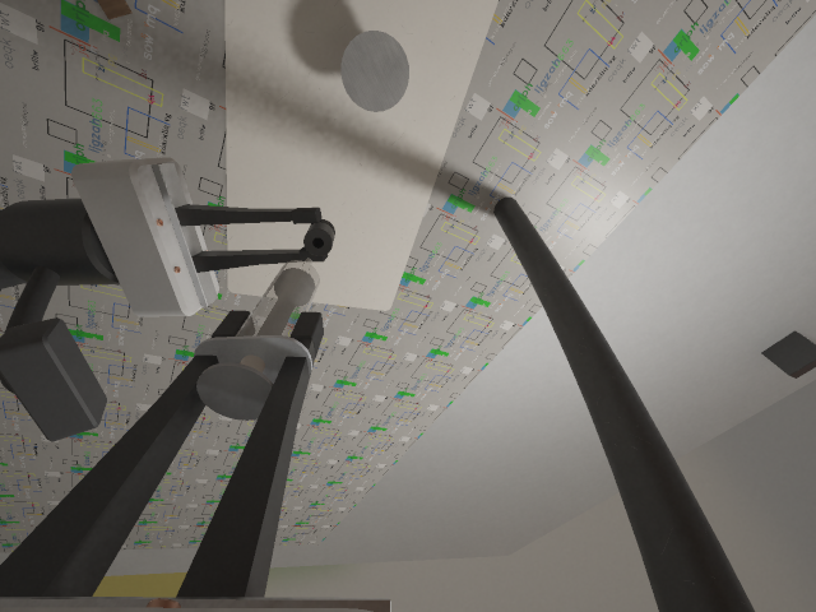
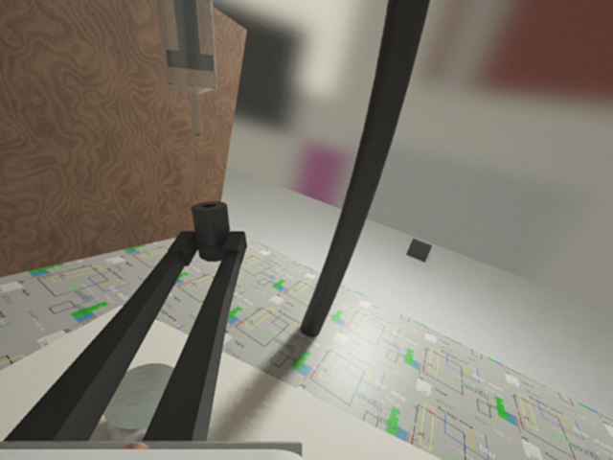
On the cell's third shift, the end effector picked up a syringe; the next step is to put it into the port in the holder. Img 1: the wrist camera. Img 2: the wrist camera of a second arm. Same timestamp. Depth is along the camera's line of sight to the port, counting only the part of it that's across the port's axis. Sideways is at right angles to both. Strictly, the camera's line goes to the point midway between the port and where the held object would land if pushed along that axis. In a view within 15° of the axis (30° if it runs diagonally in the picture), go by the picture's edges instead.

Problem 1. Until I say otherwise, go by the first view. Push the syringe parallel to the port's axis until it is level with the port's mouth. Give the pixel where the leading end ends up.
(316, 243)
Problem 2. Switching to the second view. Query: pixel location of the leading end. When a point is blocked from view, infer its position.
(198, 134)
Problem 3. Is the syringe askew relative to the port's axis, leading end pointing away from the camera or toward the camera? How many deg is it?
Away, 8.6°
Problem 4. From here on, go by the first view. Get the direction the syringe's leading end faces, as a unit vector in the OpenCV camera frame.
[-0.01, -0.53, 0.85]
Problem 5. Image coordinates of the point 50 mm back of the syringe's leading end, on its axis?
(283, 308)
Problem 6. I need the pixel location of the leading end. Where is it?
(309, 261)
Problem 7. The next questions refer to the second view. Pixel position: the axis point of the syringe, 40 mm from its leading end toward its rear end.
(188, 35)
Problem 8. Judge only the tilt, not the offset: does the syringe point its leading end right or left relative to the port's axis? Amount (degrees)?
Left, 2.6°
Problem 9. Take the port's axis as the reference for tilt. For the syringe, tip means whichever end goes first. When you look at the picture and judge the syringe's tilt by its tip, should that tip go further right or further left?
The tip should go further right.
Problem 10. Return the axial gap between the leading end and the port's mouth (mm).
36.9 mm
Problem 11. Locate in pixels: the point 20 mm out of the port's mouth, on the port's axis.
(204, 168)
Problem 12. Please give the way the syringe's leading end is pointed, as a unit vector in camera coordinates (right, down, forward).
[-0.10, 0.87, 0.49]
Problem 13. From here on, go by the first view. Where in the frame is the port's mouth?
(318, 242)
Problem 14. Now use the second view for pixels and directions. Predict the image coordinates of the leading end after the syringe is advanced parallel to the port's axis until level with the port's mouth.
(208, 206)
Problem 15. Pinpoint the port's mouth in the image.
(209, 205)
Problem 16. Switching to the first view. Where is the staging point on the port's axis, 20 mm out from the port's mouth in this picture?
(314, 252)
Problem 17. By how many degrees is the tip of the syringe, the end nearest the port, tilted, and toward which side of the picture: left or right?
3.6° to the right
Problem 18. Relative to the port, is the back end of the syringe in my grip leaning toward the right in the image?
No
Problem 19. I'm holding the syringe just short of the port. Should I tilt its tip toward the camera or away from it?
Away from the camera.
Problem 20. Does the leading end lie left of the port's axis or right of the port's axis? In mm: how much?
Left, 1.2 mm
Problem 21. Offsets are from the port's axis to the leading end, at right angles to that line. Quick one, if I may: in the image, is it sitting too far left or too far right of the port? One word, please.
left
